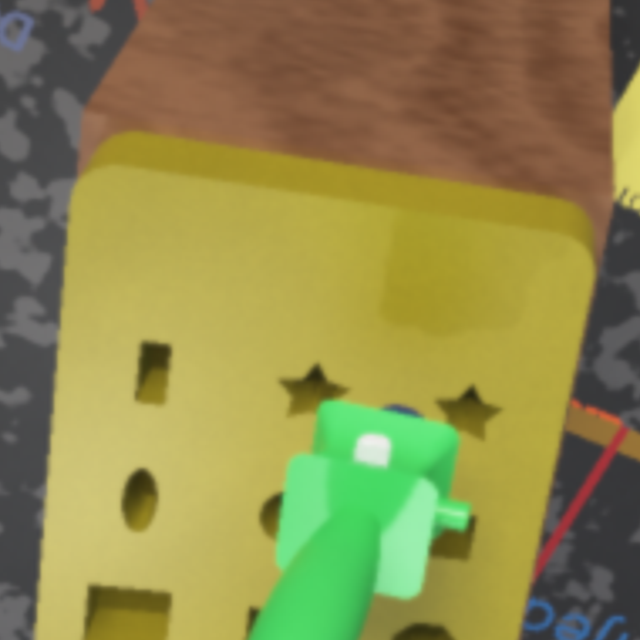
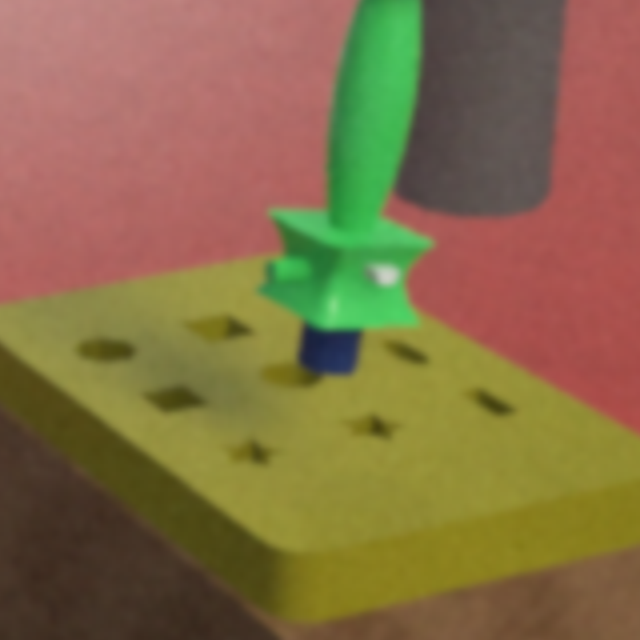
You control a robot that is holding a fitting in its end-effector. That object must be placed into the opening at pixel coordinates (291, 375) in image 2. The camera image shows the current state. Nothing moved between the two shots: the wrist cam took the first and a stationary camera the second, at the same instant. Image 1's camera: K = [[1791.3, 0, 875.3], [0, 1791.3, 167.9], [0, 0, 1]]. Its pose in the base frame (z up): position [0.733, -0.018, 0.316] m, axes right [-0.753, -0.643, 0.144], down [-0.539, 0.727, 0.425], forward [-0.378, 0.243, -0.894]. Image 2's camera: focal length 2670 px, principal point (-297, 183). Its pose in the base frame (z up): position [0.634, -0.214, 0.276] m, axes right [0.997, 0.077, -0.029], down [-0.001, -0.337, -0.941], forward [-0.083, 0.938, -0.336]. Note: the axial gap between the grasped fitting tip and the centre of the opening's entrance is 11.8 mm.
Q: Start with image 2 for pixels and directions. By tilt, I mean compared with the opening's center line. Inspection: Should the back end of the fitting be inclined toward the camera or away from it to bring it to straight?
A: The back end should be inclined 7° toward the camera.
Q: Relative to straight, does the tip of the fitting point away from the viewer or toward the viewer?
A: toward
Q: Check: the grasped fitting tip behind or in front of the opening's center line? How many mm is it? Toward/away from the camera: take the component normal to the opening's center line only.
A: 23.7 mm in front
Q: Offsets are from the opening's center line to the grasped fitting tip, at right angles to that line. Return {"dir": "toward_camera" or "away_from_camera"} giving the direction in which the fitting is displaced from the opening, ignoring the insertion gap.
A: {"dir": "toward_camera"}
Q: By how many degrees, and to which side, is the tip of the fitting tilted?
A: 6° to the left
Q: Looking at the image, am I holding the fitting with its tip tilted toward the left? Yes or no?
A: Yes
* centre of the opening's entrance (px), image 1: (295, 518)
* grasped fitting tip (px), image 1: (399, 431)
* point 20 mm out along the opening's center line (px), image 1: (268, 628)
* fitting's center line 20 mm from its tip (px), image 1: (348, 543)
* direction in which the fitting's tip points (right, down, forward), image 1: [0.01, -0.42, 0.91]
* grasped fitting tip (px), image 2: (326, 366)
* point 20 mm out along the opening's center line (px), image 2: (298, 231)
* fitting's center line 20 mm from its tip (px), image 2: (353, 206)
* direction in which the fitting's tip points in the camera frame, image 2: [-0.10, 0.96, 0.25]
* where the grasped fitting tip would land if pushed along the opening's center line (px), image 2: (321, 455)
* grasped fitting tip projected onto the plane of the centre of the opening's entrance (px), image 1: (409, 374)
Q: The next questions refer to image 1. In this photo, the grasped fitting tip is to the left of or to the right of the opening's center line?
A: right
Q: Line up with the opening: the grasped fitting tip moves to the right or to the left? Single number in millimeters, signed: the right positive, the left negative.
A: -9.3
